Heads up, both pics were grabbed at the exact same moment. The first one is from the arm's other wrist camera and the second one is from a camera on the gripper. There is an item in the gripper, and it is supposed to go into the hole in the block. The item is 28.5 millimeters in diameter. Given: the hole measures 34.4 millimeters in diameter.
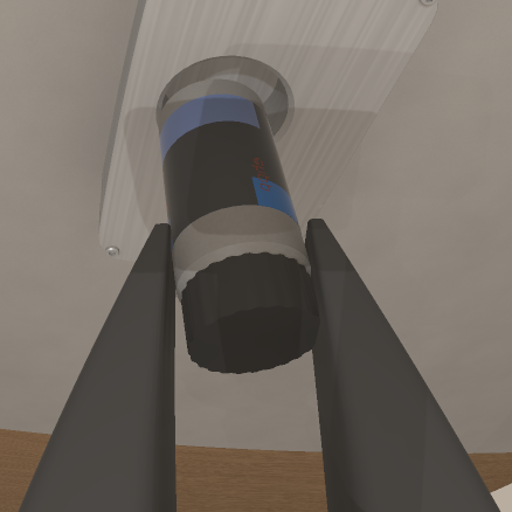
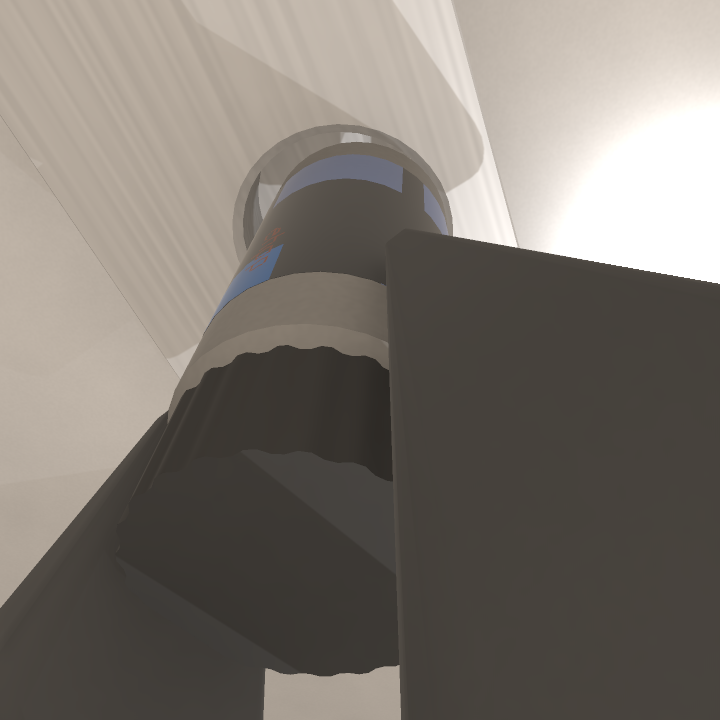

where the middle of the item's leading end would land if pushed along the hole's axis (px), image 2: (359, 224)
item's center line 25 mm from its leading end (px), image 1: (224, 183)

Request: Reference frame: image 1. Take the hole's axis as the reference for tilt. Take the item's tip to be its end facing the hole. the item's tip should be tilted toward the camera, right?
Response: no

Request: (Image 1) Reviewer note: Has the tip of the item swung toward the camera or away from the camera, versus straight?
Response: The tip has swung 2° toward the camera.
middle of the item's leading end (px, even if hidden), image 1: (211, 117)

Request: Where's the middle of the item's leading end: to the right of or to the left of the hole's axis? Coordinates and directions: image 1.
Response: left

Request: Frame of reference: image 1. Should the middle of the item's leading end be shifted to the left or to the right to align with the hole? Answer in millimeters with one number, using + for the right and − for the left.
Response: 4.0
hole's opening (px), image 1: (225, 113)
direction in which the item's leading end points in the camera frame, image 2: [0.07, -0.57, 0.82]

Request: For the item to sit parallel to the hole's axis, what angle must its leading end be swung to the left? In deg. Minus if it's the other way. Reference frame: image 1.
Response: -3

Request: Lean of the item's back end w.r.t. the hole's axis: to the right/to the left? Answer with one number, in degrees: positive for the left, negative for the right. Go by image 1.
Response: -3
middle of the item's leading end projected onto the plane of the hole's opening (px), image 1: (211, 115)
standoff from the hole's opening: 0.9 mm
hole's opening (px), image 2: (342, 238)
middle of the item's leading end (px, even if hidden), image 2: (359, 225)
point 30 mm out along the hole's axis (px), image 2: (333, 330)
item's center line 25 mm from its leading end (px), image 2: (346, 299)

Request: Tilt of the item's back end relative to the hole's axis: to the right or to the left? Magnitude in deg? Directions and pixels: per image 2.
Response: 3° left

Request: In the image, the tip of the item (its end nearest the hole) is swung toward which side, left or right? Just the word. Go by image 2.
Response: right
